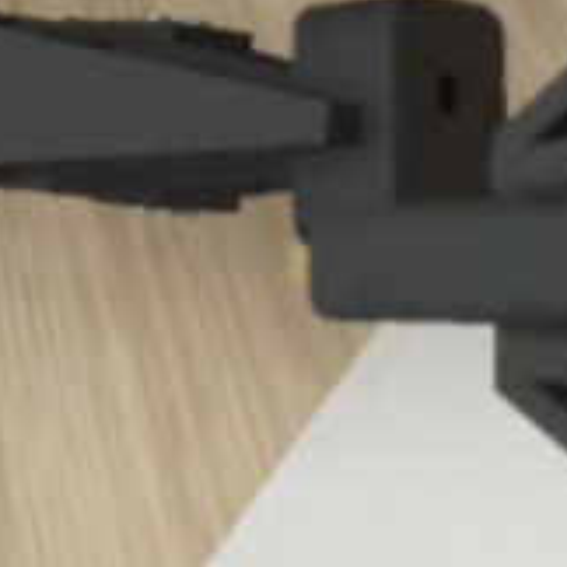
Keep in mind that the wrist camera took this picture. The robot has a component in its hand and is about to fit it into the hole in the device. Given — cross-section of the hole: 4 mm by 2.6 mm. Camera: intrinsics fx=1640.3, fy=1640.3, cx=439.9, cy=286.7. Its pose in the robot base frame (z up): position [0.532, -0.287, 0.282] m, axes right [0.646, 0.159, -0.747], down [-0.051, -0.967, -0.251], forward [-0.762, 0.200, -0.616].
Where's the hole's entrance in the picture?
(448, 93)
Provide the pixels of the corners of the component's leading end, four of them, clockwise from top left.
(290, 247), (310, 247), (310, 285), (290, 285)
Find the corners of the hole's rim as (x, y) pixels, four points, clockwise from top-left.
(441, 74), (455, 76), (456, 112), (441, 110)
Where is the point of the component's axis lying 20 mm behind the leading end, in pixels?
(427, 264)
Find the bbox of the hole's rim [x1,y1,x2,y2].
[441, 74, 456, 112]
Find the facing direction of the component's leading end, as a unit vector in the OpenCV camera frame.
[-0.63, 0.00, 0.78]
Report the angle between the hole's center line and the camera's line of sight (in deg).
51°
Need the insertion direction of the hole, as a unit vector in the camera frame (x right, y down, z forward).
[-0.78, 0.00, 0.63]
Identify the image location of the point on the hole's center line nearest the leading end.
(469, 91)
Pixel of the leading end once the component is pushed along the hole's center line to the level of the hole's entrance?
(278, 266)
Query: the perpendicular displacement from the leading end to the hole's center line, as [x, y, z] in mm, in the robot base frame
[-4.0, 25.9, -20.6]
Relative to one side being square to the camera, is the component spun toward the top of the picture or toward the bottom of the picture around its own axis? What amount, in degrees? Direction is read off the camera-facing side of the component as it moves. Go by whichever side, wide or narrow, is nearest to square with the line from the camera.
Unclear from this view: somewhere between 15° up and 25° down. A closer look or another angle would help.
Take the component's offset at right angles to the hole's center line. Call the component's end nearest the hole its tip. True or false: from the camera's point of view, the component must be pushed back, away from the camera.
True
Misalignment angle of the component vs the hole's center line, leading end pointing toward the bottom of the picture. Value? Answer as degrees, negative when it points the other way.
1
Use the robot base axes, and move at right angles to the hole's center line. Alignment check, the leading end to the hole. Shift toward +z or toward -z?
-z
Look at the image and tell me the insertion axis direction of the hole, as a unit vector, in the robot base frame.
[-0.98, 0.00, 0.19]
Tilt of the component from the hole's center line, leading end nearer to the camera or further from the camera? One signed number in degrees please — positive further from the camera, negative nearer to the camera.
12
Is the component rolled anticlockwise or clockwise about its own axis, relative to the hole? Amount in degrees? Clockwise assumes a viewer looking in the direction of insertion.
Unclear from this view: somewhere between 19° clockwise and 21° anticlockwise. I'd look again from closer, or from another side.
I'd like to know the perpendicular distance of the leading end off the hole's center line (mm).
33.4 mm
